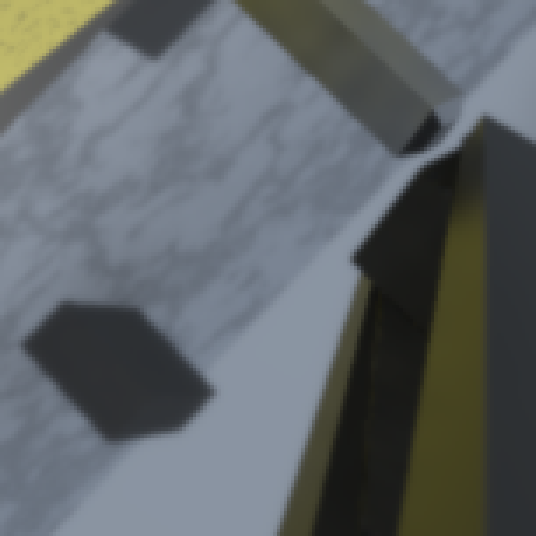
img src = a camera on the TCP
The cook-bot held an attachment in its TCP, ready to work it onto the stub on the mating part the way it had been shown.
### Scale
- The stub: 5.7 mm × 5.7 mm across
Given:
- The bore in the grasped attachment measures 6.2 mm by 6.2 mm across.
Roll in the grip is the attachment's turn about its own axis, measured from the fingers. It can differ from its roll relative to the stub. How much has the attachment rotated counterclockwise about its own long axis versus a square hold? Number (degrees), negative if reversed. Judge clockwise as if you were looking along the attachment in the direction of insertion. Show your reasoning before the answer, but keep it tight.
Across its leading end, its midline runs from (379, 242) to (453, 147)
Square in the fingers, that would run from (379, 242) to (453, 147)
So it's rolled about 0°
Answer: 0

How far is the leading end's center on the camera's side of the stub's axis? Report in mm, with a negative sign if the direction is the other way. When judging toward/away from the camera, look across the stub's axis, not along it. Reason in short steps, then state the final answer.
Leading end at (415, 196), stub at (441, 135)
Gap along the axis ≈ 1.5 mm
Pushed straight on, it lands at (402, 183)
Its miss has a component of 5.4 px away from the camera
Scale that way ≈ 2.39 px/mm
Offset = 5.4 / 2.39 = 2.3 mm
Answer: -2.3

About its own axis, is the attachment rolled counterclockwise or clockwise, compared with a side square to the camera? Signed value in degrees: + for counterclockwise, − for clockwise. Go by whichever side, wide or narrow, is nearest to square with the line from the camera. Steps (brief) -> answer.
Across its leading end, its midline runs from (379, 242) to (453, 147)
Square to the camera, that would run from (367, 246) to (463, 146)
So it's rolled about 30° counterclockwise
Answer: 30

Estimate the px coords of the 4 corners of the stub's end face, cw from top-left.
(443, 125), (461, 116), (440, 144), (421, 154)

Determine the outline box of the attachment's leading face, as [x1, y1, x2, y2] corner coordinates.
[345, 132, 482, 262]
